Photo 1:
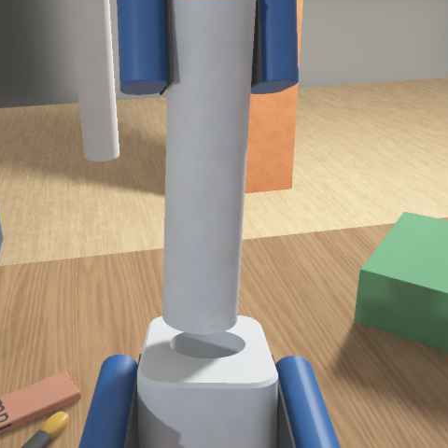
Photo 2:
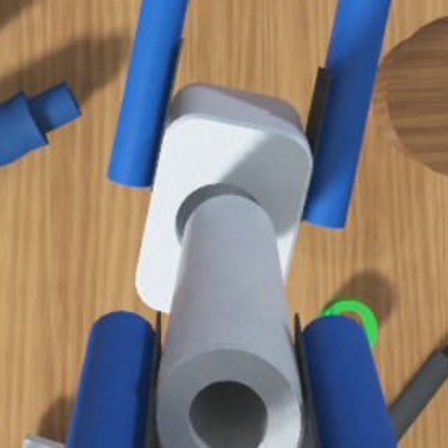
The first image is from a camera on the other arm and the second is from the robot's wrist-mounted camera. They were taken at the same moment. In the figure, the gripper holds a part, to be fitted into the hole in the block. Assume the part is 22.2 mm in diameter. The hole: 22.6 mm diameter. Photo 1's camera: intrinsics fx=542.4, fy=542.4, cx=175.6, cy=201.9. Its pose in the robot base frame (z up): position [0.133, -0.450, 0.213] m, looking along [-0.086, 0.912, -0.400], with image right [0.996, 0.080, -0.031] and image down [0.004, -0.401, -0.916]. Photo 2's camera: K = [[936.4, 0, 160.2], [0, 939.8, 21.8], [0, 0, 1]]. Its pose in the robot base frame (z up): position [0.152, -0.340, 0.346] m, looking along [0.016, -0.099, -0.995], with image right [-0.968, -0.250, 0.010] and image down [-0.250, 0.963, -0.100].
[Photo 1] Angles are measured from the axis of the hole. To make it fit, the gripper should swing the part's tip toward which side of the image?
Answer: Right
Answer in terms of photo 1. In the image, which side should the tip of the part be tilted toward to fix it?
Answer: Right
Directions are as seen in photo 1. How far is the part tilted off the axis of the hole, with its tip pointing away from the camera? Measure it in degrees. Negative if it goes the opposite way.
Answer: 7
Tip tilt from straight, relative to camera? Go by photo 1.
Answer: 7° away from the camera.
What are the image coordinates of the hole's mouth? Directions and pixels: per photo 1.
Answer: (207, 342)
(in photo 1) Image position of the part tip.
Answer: (199, 316)
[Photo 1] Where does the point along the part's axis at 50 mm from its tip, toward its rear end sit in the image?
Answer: (206, 148)
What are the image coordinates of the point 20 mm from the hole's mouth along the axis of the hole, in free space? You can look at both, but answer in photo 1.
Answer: (207, 277)
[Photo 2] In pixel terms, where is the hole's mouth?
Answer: (220, 226)
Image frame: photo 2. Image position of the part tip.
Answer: (229, 240)
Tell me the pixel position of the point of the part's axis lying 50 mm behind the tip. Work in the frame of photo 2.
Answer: (229, 318)
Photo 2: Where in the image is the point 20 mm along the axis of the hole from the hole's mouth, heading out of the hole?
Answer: (220, 260)
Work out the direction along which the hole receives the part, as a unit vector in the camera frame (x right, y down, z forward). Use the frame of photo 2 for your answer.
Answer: [0.06, -0.18, 0.98]
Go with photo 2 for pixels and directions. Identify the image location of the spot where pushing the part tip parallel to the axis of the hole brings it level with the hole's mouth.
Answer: (229, 227)
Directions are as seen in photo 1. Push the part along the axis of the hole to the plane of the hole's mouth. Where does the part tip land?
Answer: (199, 343)
